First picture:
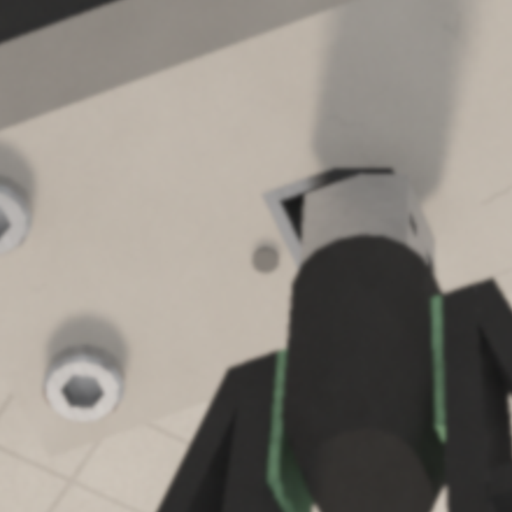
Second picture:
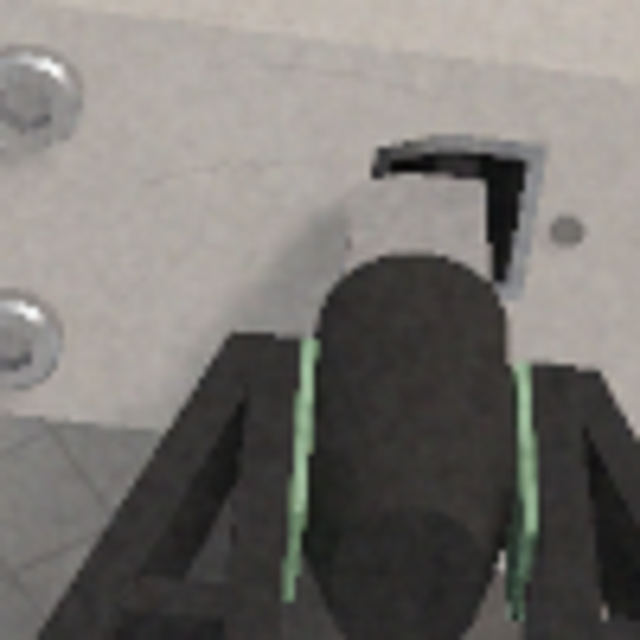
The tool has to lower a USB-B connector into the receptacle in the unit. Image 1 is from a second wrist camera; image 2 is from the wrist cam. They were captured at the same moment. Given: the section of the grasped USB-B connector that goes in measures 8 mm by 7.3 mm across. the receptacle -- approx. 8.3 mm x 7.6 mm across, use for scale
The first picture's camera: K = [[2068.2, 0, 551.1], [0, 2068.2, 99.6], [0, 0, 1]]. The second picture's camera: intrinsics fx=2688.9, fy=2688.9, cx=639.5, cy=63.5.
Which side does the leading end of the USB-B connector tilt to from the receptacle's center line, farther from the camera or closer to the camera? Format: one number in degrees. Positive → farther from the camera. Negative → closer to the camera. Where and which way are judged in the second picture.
0

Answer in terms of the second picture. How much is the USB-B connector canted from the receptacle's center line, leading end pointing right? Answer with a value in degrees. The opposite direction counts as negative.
-2

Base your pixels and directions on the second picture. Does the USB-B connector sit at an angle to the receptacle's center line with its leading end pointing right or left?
left
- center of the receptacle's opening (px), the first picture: [349, 228]
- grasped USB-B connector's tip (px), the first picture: [373, 220]
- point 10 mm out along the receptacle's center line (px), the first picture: [350, 299]
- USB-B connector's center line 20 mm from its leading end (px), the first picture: [371, 376]
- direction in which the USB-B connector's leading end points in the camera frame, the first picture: [-0.07, -0.44, 0.89]
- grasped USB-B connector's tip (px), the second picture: [410, 234]
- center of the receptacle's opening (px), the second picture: [451, 214]
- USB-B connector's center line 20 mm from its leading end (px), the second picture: [408, 437]
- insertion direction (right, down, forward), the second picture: [-0.04, -0.44, 0.90]
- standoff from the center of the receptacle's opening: 1.5 mm
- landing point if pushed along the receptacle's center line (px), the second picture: [411, 221]
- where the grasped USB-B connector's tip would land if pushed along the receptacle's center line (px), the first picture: [373, 210]

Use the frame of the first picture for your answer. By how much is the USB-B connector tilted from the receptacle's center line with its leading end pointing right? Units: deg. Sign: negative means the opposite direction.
+2
